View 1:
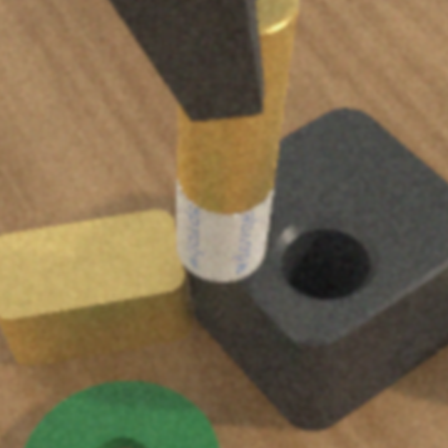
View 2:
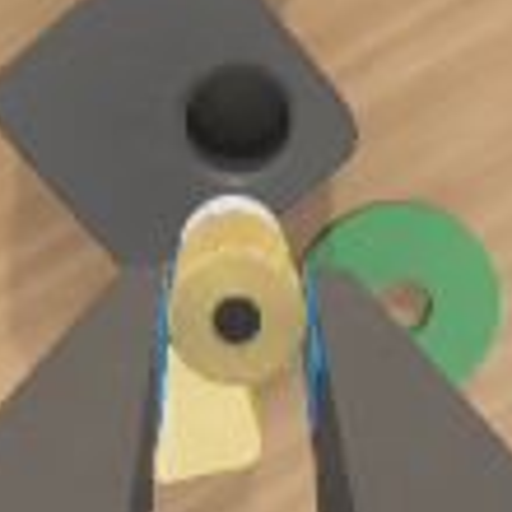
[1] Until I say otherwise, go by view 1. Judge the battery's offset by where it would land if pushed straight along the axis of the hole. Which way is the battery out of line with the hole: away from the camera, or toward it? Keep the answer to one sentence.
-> It is out of line away from the camera.
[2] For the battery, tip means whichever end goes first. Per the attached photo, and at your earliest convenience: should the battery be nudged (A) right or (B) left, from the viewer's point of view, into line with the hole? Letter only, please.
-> A
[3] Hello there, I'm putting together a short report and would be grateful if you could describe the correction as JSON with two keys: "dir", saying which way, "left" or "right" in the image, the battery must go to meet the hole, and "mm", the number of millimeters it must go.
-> {"dir": "right", "mm": 25.0}
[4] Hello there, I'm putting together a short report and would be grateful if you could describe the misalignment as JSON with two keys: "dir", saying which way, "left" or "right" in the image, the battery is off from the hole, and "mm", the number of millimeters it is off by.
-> {"dir": "left", "mm": 25.0}
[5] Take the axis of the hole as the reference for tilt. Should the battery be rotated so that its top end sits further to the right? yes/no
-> no
